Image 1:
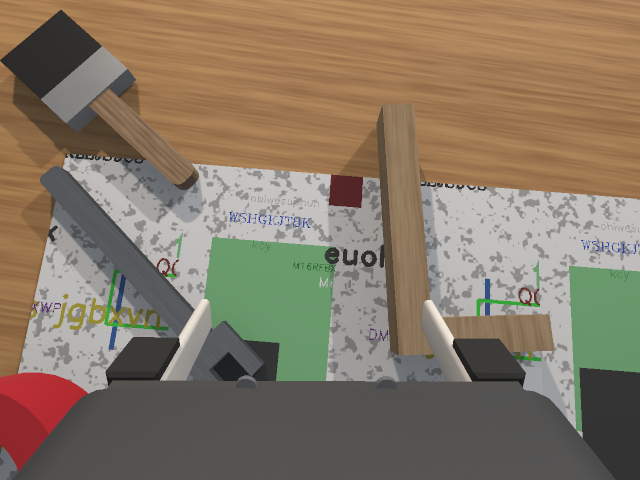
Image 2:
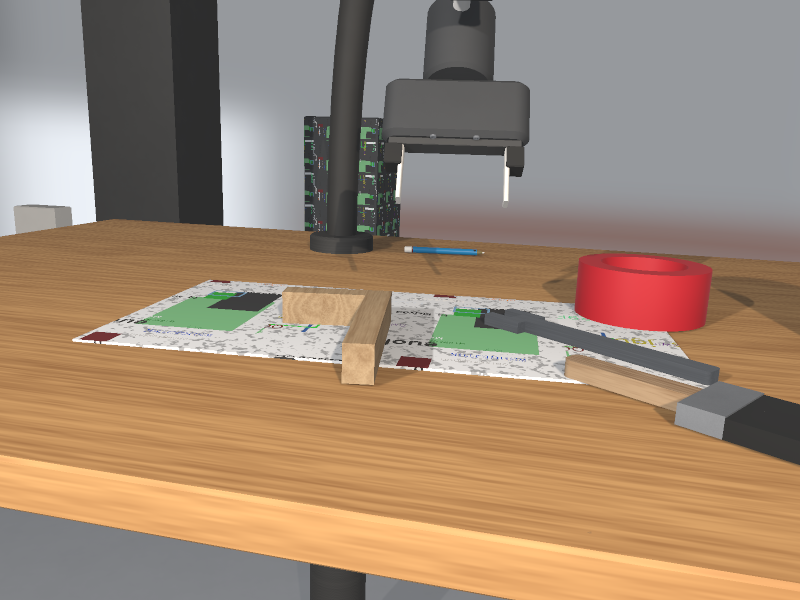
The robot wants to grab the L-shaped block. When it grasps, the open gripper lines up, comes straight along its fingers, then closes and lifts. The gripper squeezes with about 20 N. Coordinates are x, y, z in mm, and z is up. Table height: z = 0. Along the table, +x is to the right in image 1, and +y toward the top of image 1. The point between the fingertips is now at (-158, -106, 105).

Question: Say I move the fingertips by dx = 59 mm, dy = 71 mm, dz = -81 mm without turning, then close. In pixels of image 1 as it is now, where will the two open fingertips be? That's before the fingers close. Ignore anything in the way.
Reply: (348, 197) and (477, 197)

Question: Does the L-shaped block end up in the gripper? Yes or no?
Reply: Yes
